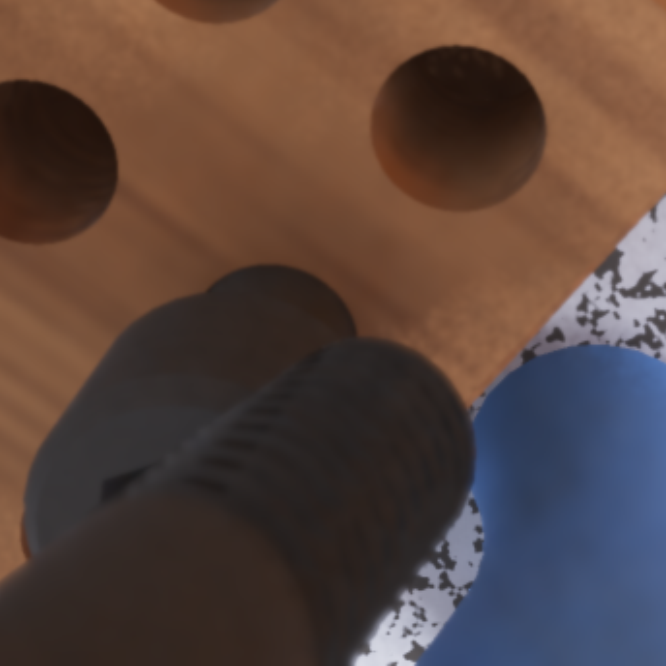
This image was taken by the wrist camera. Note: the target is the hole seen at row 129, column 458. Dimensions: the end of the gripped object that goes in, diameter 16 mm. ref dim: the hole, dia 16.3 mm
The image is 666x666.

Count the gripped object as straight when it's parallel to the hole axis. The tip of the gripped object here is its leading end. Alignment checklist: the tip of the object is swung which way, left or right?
right
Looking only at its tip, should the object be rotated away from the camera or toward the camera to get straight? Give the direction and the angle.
Toward the camera, 7°
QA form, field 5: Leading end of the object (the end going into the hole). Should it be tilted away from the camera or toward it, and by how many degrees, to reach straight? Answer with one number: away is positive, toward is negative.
-7°
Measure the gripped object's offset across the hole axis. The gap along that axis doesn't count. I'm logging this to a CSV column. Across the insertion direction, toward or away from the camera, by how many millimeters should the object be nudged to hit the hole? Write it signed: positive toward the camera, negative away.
12.7
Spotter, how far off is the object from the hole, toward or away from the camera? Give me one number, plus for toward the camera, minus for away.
-12.7 mm
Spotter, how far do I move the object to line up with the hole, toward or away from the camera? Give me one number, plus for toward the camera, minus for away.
+12.7 mm
